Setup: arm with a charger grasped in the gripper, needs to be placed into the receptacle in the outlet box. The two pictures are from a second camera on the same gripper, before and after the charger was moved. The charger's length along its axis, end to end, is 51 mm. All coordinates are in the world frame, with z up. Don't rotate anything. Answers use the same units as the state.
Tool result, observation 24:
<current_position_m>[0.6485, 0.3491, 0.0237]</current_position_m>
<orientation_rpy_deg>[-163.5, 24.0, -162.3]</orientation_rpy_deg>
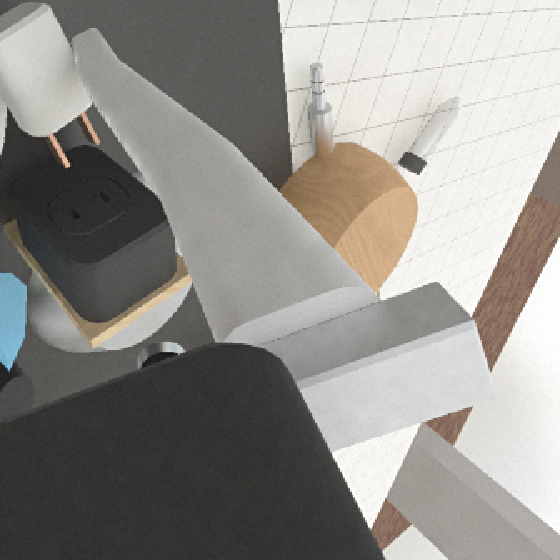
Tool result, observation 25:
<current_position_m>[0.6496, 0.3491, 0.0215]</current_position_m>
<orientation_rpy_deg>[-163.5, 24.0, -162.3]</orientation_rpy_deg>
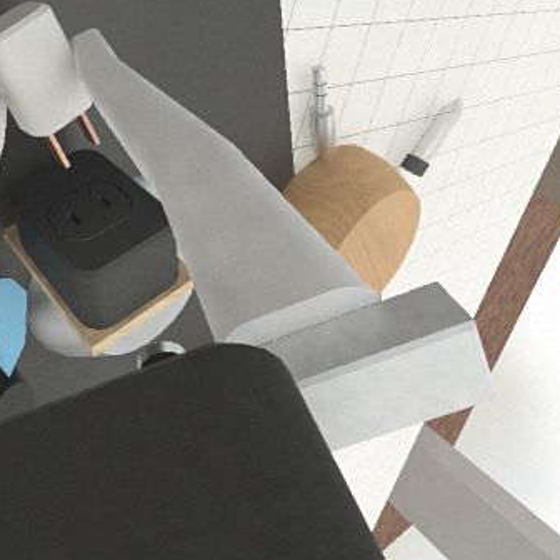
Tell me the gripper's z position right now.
0.0215
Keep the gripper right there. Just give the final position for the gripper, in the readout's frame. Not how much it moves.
[0.6496, 0.3491, 0.0215]
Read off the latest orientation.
[-163.5, 24.0, -162.3]
